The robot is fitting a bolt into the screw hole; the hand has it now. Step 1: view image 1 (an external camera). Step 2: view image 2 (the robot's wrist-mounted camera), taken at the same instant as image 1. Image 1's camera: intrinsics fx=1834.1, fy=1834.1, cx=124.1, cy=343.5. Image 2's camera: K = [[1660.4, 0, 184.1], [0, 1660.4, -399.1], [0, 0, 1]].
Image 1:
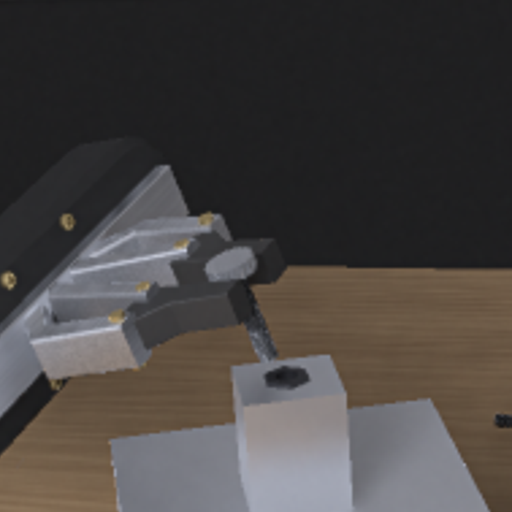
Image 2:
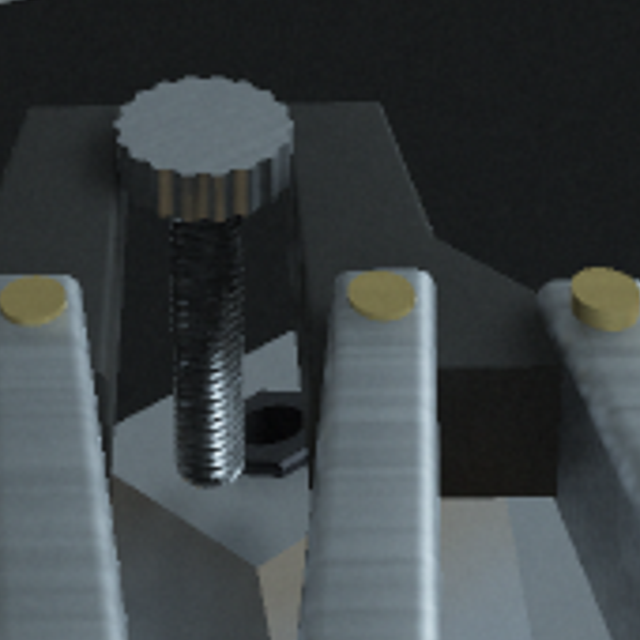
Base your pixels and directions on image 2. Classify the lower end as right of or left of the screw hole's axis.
left
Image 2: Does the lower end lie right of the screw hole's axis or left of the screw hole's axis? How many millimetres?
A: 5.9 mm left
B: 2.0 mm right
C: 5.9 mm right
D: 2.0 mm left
A
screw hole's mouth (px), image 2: (270, 424)
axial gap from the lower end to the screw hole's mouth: 1.8 mm
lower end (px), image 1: (269, 358)
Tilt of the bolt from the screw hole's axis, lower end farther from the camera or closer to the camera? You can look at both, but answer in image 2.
farther
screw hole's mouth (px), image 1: (286, 375)
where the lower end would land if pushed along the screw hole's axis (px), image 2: (213, 484)
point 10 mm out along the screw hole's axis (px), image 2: (250, 316)
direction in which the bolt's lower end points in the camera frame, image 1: [0.38, 0.84, 0.40]
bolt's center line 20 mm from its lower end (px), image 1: (244, 298)
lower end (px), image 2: (209, 464)
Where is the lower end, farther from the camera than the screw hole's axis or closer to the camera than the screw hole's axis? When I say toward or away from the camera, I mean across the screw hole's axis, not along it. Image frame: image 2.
closer
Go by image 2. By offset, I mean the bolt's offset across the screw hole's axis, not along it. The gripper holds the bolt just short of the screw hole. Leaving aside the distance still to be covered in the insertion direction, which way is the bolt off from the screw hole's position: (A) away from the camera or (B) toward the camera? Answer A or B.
B
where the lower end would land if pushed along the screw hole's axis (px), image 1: (269, 363)
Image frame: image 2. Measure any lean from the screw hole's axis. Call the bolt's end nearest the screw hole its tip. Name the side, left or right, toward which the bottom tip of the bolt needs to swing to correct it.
right
